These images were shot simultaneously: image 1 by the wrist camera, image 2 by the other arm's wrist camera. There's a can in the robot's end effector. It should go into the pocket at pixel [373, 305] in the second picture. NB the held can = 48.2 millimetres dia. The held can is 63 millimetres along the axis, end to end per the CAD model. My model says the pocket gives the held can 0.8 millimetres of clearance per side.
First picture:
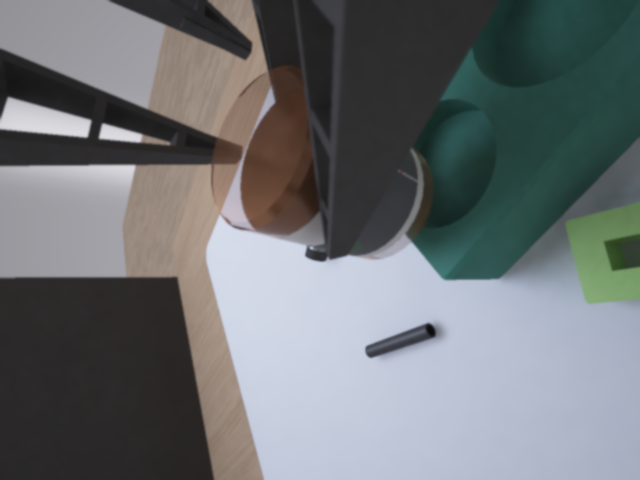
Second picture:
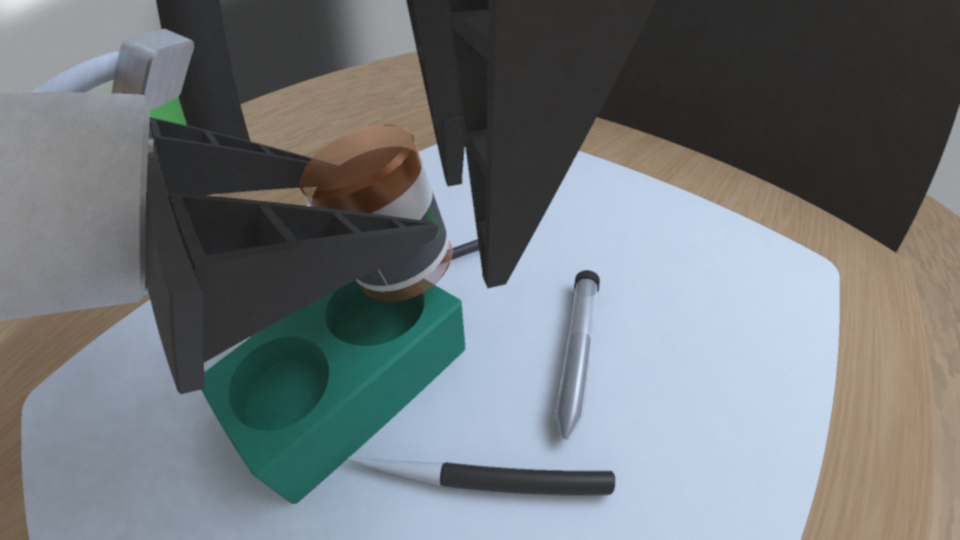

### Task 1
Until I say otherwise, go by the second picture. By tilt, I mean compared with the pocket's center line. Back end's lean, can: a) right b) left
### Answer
b
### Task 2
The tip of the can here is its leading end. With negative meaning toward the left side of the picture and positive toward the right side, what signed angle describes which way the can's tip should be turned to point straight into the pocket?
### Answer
-11.8°
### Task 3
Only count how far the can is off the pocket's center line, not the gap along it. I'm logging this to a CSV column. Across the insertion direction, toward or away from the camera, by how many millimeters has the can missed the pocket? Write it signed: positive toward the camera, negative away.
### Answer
-10
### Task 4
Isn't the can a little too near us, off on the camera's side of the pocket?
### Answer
No
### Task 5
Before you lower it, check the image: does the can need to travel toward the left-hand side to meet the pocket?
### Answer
Yes
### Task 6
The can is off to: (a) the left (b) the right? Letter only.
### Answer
b
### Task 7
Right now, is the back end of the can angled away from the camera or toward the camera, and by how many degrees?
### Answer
Toward the camera, 4.1 degrees
